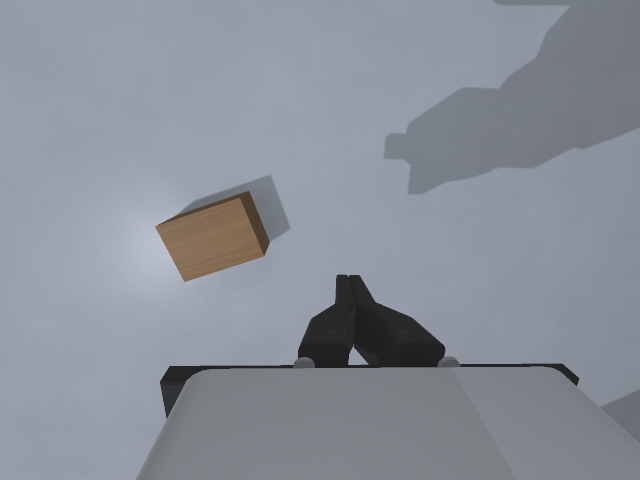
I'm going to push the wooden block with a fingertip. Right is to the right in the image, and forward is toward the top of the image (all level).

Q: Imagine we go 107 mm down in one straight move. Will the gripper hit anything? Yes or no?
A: Yes
